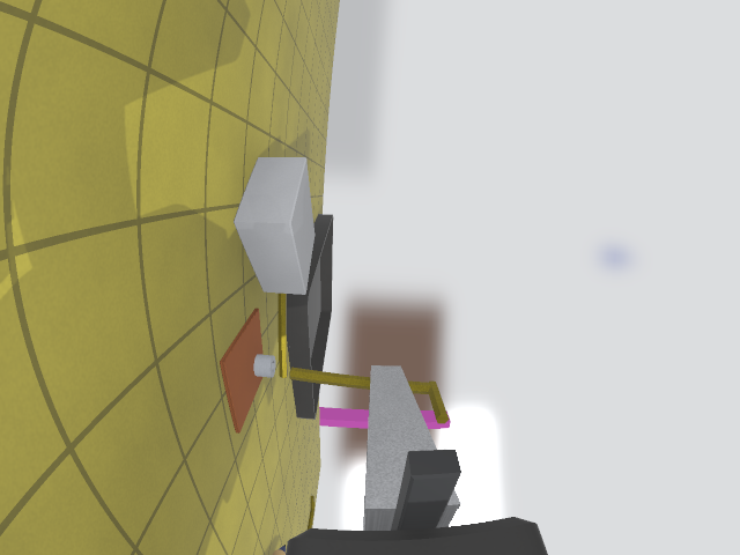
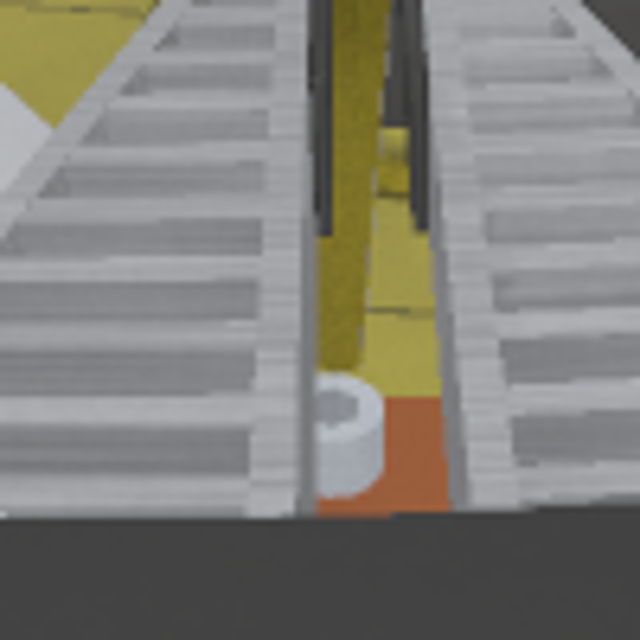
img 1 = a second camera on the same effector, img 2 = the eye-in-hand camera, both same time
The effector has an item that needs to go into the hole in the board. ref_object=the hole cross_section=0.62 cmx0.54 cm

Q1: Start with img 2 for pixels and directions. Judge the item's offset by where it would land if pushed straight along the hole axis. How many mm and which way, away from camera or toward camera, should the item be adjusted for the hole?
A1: 2.8 mm away from the camera.

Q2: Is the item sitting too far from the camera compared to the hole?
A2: No

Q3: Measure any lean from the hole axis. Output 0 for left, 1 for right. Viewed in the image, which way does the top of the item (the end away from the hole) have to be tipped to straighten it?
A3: 0
